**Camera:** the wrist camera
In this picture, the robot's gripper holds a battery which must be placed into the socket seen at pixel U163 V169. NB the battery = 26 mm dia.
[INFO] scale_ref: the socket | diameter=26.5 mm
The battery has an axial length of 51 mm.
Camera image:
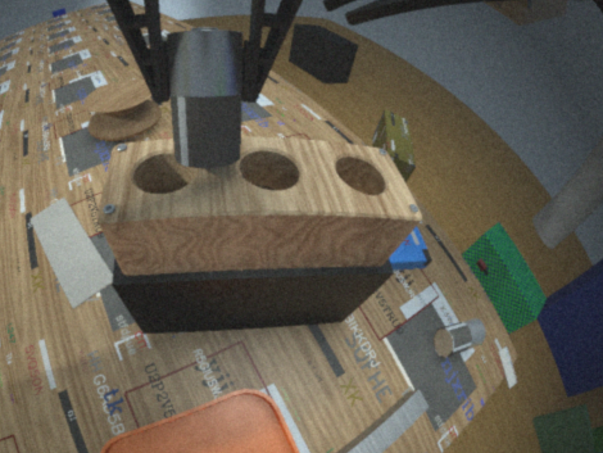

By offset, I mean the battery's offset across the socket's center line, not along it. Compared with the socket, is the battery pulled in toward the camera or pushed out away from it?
Pulled in
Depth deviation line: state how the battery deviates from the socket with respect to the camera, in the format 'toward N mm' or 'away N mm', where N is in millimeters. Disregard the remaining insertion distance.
toward 3 mm
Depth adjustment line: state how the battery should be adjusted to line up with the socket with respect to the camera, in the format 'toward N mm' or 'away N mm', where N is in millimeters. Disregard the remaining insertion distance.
away 3 mm
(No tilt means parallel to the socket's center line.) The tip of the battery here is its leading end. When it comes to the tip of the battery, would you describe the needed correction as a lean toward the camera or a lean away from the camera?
Away
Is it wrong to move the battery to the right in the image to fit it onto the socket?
Yes
